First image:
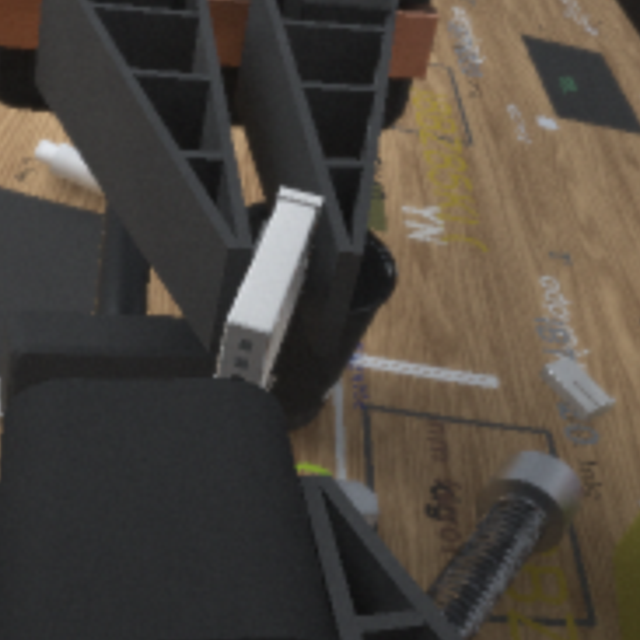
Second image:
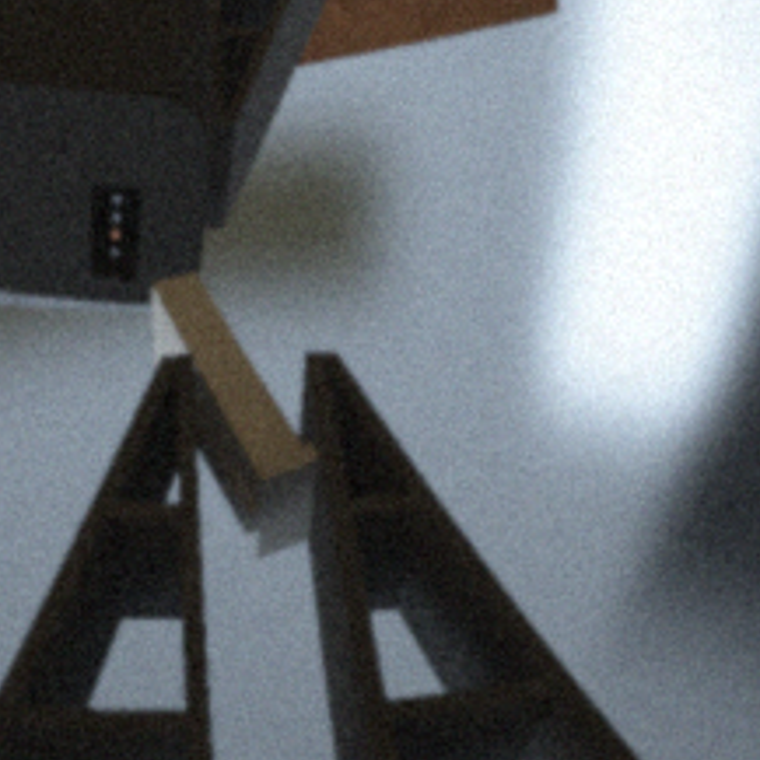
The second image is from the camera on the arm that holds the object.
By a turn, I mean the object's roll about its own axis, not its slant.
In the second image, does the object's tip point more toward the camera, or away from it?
away
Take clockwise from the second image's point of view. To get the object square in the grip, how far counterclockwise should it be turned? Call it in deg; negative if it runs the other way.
0
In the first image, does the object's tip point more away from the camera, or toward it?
toward
